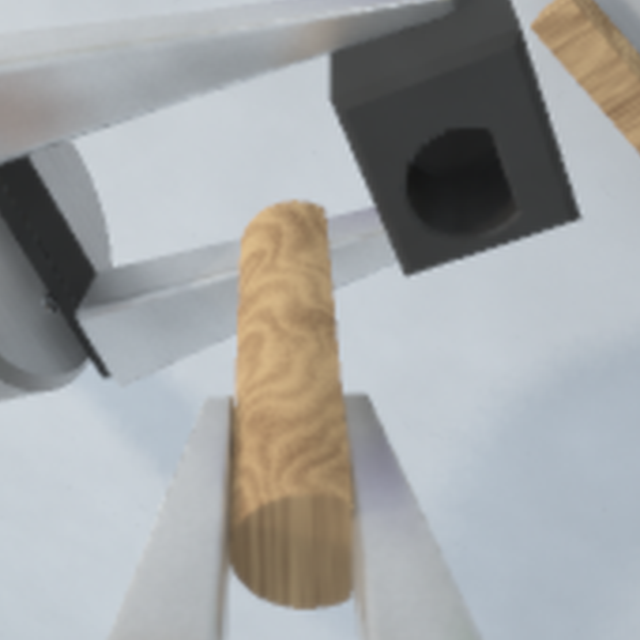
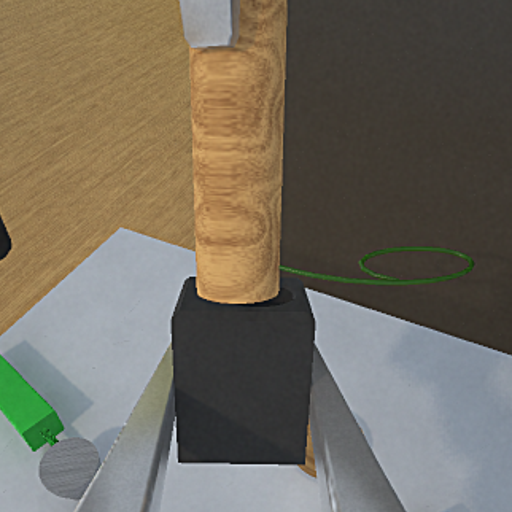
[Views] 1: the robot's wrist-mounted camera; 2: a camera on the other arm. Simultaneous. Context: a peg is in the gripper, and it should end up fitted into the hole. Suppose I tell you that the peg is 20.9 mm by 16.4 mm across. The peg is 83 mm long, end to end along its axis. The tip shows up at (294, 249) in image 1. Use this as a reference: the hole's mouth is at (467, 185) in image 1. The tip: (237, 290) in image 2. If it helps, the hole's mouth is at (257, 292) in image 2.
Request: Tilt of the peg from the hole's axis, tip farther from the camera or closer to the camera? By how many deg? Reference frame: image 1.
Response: farther, 1.2°
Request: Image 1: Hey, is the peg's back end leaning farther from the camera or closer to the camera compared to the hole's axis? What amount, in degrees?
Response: closer, 1.2°
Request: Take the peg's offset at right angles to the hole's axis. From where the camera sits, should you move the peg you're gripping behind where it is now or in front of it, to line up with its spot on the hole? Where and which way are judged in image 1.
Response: In front
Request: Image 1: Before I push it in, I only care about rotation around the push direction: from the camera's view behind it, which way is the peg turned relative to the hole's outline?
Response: Clockwise
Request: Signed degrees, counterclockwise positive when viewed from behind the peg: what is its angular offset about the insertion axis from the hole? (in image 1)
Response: -21.4
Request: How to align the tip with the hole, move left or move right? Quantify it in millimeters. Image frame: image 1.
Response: right, 34.1 mm
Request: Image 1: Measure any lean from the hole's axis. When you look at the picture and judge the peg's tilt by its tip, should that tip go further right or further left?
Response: The tip should go further right.
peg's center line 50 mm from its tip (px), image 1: (301, 404)
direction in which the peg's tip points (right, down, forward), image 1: [0.02, -0.55, 0.83]
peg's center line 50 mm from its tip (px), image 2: (237, 73)
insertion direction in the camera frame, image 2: [0.00, 0.92, 0.40]
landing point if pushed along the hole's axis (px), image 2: (237, 335)
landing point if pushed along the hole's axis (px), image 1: (296, 217)
